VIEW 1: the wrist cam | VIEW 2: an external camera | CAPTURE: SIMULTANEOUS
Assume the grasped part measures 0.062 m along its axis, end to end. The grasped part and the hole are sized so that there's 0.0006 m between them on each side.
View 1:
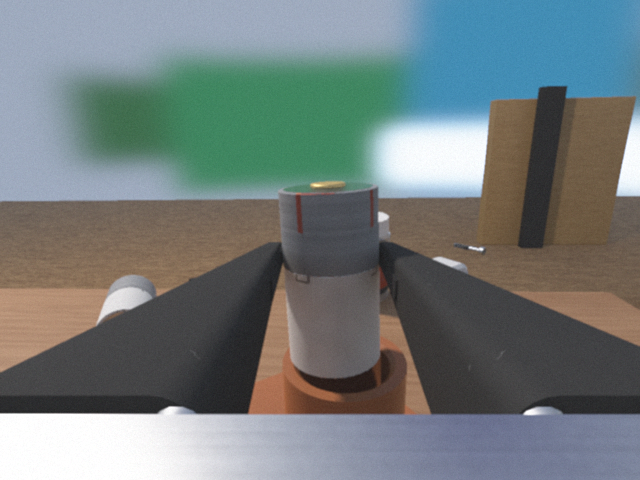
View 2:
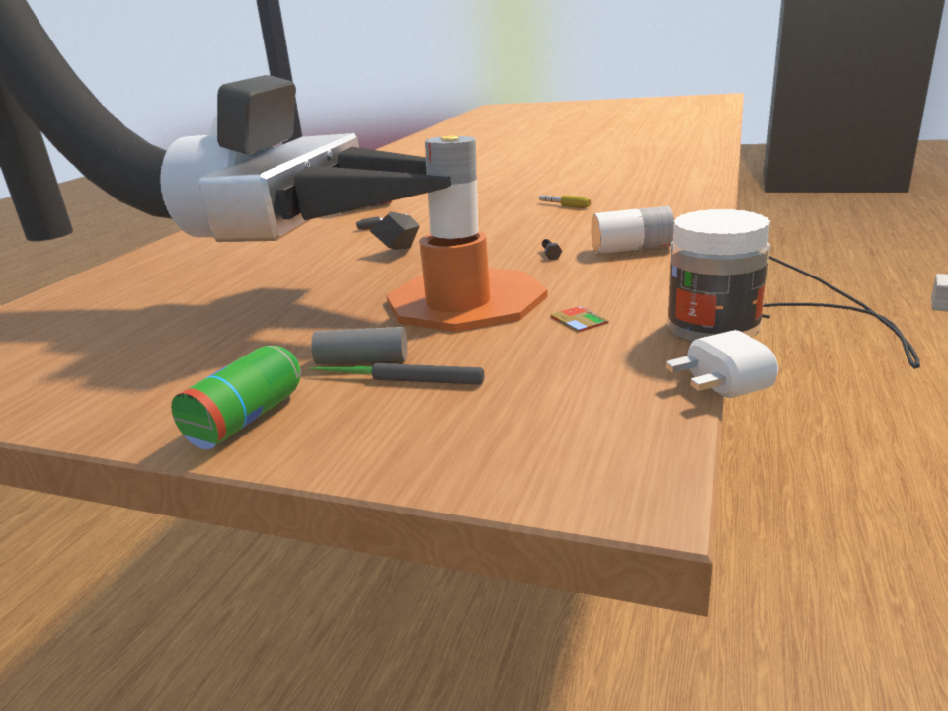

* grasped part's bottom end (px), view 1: (335, 352)
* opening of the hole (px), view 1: (344, 359)
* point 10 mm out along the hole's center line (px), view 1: (344, 335)
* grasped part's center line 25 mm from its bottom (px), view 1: (332, 289)
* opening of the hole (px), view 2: (452, 238)
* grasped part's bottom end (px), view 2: (454, 232)
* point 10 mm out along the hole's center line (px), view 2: (451, 223)
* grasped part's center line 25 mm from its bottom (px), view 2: (452, 195)
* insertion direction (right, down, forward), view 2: [0.08, 0.90, 0.43]
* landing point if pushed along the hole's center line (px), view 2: (454, 236)
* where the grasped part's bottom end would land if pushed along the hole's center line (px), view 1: (335, 359)
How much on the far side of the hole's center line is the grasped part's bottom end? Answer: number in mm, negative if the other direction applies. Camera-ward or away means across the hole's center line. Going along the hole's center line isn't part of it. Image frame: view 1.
+0.2
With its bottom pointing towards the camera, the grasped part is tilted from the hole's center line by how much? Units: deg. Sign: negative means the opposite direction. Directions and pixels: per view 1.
+2
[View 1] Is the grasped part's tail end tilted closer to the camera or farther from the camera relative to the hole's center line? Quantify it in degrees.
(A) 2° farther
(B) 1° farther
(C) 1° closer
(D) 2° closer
A
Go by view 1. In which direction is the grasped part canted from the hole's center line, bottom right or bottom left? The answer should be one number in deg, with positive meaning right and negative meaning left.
+2
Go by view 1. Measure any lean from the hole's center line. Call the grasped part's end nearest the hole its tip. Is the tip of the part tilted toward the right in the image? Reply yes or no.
yes
